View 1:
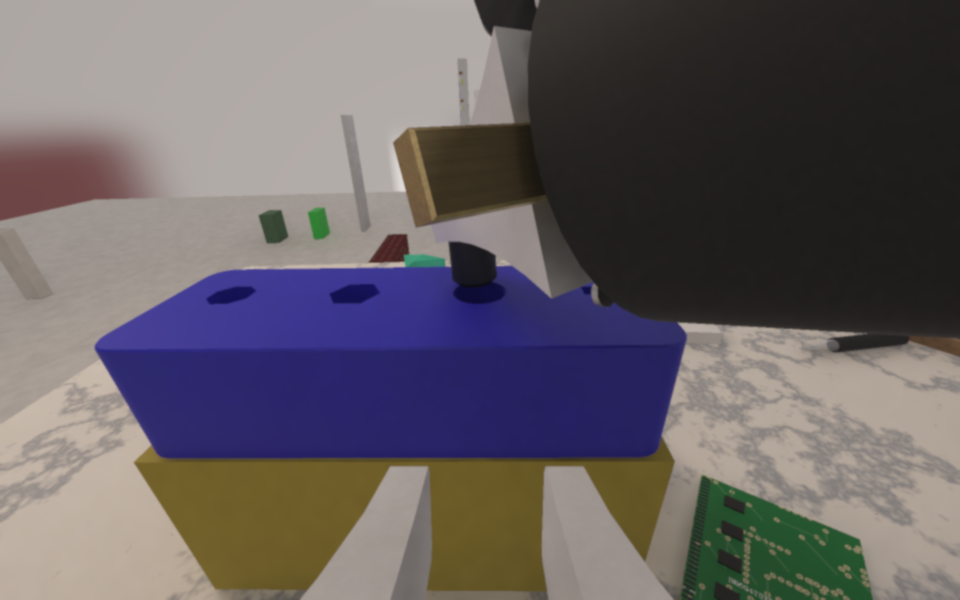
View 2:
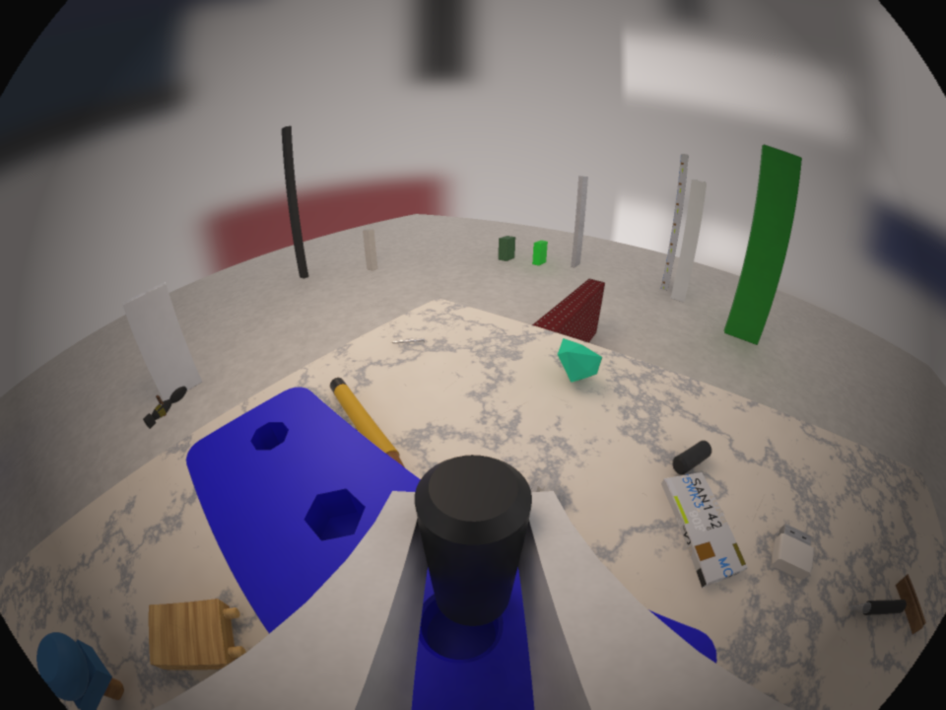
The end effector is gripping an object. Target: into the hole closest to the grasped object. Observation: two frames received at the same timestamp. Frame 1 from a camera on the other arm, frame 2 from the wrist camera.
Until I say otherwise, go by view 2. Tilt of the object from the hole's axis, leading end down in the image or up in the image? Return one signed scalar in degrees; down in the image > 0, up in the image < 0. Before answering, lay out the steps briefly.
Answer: Leading end at [472, 596]
30 mm back along its center line: [473, 518]
If it were straight, that would be at [472, 533]
The difference has a component of 15.3 px up in the image
At about 6.15 px/mm, that's 15.3 / 6.15 = 2.5 mm
Its back end leans asin(2.5 / 30) = 5° that way, so its leading end points down in the image
So: 5
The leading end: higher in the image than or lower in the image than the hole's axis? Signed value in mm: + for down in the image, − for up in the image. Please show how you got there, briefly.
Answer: Leading end at [472, 596], hole at [459, 624]
Gap along the axis ≈ 0.6 mm
Pushed straight in, it lands at [472, 597]
Its miss has a component of 27.2 px up in the image
Scale that way ≈ 4.34 px/mm
Offset = 27.2 / 4.34 = 6.3 mm
So: -6.3
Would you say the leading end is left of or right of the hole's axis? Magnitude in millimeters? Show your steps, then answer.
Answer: Leading end at [472, 596], hole at [459, 624]
Gap along the axis ≈ 0.6 mm
Pushed straight in, it lands at [472, 597]
Its miss has a component of 12.9 px right
Scale that way ≈ 4.95 px/mm
Offset = 12.9 / 4.95 = 2.6 mm
So: 2.6 mm right
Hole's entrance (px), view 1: [479, 291]
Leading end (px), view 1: [475, 282]
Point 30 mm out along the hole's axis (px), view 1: [476, 197]
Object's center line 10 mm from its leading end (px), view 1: [472, 253]
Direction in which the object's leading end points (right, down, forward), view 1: [0.07, 0.92, 0.39]
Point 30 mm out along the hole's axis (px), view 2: [451, 576]
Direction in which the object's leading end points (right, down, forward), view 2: [0.00, 0.89, 0.46]
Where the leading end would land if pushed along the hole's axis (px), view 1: [475, 283]
